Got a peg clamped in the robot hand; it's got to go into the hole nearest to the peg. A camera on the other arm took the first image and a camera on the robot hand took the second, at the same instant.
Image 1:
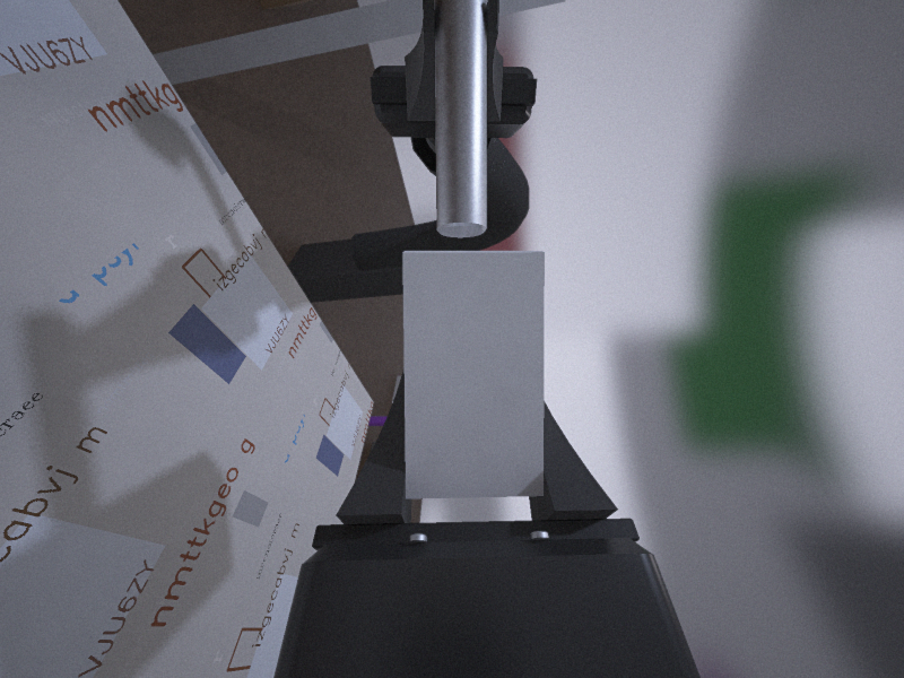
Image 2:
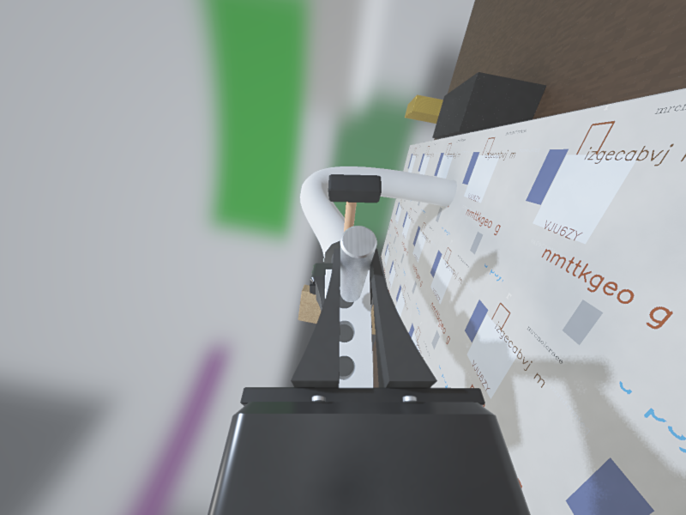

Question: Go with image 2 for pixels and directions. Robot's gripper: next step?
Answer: Move the peg 5.3 mm left and 3.2 mm down in the image. Then slide it straight in.
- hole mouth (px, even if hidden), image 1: [474, 267]
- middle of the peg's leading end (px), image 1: [461, 232]
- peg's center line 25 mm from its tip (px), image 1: [461, 164]
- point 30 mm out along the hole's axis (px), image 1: [474, 190]
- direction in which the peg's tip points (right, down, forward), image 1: [0.01, 1.00, 0.07]
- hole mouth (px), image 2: [344, 298]
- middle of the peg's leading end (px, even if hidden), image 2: [350, 292]
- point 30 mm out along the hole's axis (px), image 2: [345, 291]
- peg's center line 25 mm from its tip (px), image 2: [351, 283]
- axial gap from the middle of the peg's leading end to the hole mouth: 13.0 mm
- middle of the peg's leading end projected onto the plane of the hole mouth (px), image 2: [350, 295]
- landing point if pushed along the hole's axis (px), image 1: [461, 266]
